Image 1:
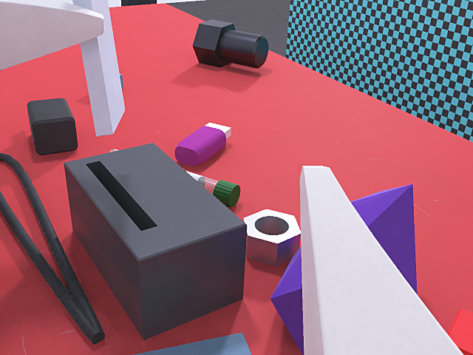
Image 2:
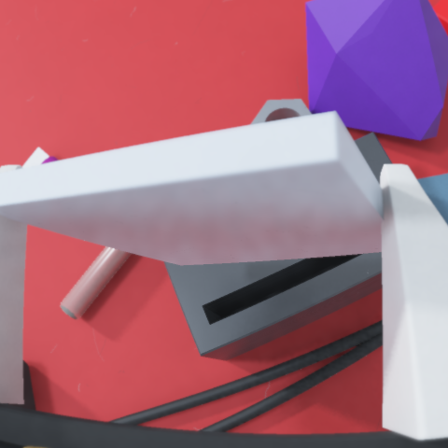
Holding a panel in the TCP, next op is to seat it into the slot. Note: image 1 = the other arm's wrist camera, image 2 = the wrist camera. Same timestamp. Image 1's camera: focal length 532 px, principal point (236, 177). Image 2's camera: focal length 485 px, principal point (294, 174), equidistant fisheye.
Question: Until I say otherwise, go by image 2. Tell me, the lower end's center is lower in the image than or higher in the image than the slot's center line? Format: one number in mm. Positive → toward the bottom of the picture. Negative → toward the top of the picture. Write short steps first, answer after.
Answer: Lower end at (284, 248), slot at (294, 275)
Gap along the axis ≈ 32.8 mm
Pushed straight in, it lands at (294, 275)
Its miss has a component of 0.3 px toward the top of the picture
Scale that way ≈ 3.0 px/mm
Offset = 0.3 / 3.0 = 0.1 mm
=> -0.1

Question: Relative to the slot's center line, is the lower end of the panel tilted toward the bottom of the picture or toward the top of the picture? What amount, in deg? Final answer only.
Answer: 6° up

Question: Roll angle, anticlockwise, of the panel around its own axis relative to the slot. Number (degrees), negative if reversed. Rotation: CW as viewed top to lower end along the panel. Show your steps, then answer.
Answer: Across its lower end, its midline runs from (283, 237) to (284, 259)
Matched to the slot, that would run from (279, 239) to (288, 258)
So it's rolled about 25° clockwise
=> -25

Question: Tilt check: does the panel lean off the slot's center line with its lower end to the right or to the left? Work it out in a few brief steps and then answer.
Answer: Lower end at (284, 248)
50 mm back along its center line: (182, 203)
If it were straight, that would be at (254, 168)
The difference has a component of 72.0 px to the left
At about 5.85 px/mm, that's 72.0 / 5.85 = 12.3 mm
Its top leans asin(12.3 / 50) = 14° that way, so its lower end points to the right
=> right
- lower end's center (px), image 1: (112, 121)
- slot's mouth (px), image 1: (118, 192)
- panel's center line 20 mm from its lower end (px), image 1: (104, 71)
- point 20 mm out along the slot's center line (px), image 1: (114, 150)
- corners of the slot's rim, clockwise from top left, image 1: (85, 164), (99, 160), (157, 226), (141, 231)
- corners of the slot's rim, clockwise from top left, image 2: (201, 305), (376, 224), (386, 242), (209, 325)
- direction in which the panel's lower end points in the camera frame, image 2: [0.32, 0.29, 0.90]
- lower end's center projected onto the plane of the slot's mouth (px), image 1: (118, 192)

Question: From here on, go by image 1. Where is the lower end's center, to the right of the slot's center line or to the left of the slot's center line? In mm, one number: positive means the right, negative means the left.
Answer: 0.1
